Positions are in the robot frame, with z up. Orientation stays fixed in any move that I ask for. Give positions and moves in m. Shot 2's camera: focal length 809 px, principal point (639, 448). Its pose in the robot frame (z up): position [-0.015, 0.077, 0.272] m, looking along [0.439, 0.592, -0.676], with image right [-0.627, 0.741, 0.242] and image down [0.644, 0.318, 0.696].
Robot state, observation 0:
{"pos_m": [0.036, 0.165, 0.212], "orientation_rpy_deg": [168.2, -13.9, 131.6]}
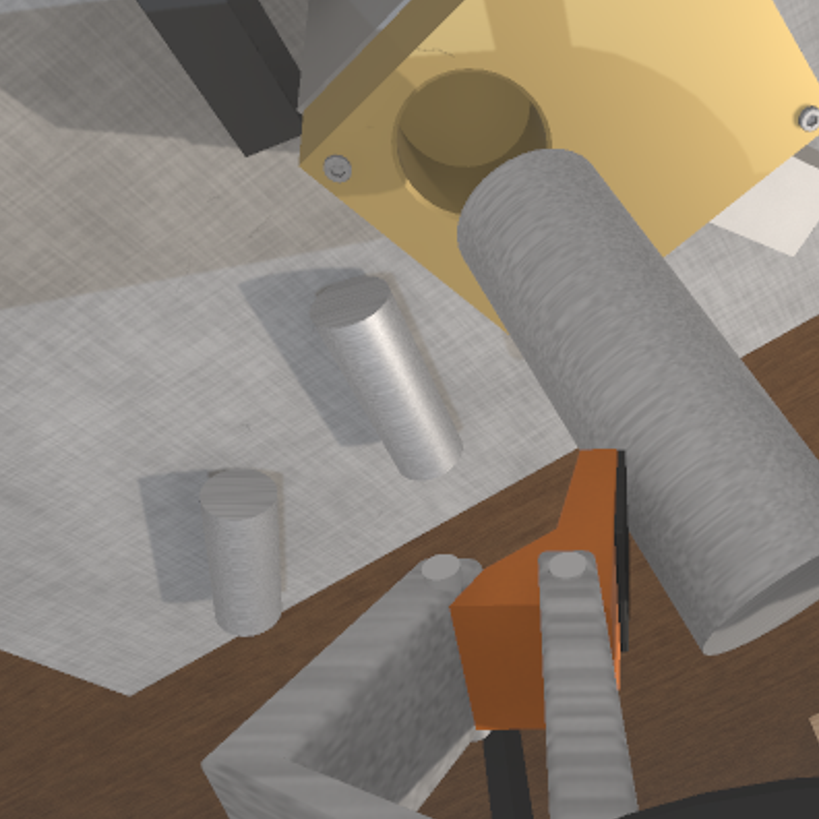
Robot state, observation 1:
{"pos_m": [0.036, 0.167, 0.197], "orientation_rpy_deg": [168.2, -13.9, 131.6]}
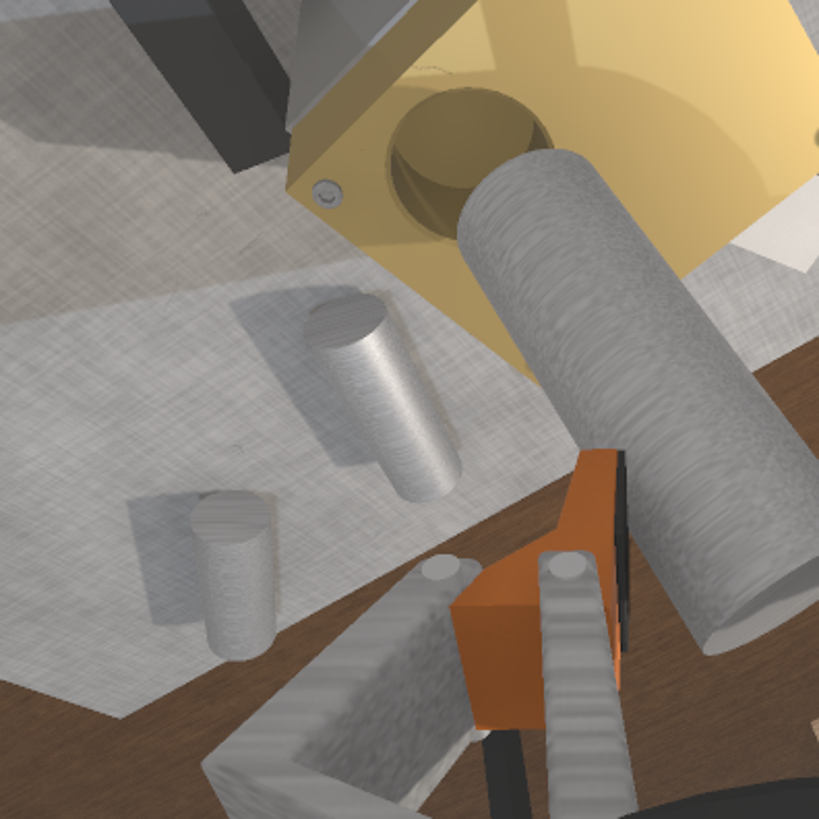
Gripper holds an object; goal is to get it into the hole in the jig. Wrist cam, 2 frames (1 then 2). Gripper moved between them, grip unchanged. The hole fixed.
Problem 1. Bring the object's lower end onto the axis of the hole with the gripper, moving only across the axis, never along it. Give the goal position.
[0.040, 0.158, 0.197]

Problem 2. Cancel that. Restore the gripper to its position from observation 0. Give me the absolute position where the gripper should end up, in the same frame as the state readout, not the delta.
[0.036, 0.165, 0.212]

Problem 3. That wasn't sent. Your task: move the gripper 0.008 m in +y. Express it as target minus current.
[0.000, 0.008, 0.000]
